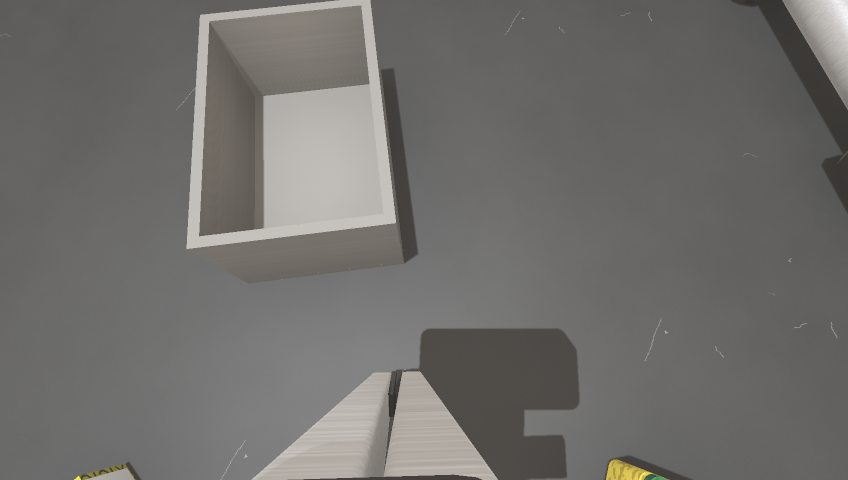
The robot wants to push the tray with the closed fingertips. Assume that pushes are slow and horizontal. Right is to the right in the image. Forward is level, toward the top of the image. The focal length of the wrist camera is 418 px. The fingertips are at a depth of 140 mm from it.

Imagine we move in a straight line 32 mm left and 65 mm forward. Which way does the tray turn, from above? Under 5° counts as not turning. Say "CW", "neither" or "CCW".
neither

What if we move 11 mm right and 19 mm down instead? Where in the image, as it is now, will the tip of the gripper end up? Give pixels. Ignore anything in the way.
[431, 381]

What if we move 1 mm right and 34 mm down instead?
[406, 381]

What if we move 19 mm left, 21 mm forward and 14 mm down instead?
[350, 324]

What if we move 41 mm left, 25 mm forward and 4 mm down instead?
[288, 308]
